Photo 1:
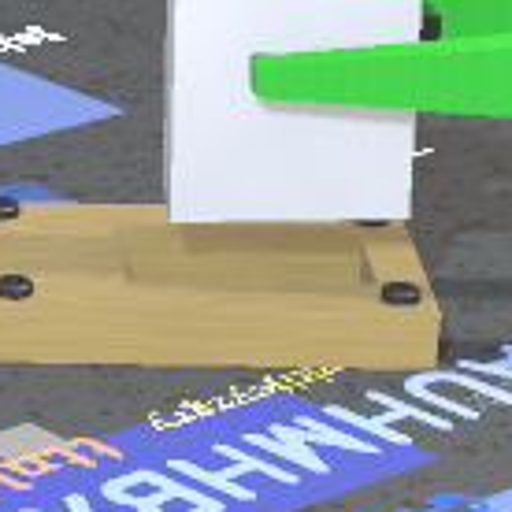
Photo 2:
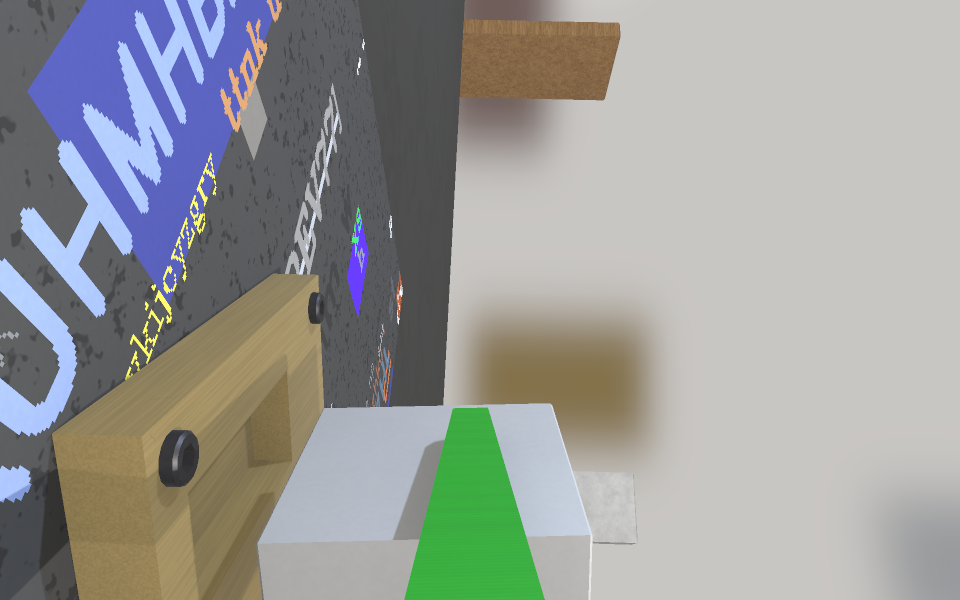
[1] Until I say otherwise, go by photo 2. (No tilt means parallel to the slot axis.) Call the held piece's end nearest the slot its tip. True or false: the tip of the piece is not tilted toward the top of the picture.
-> True
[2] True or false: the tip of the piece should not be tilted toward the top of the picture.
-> False
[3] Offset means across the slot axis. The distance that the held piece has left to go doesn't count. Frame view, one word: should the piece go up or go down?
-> up
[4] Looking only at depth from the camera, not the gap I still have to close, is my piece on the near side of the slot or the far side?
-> It's on the near side.
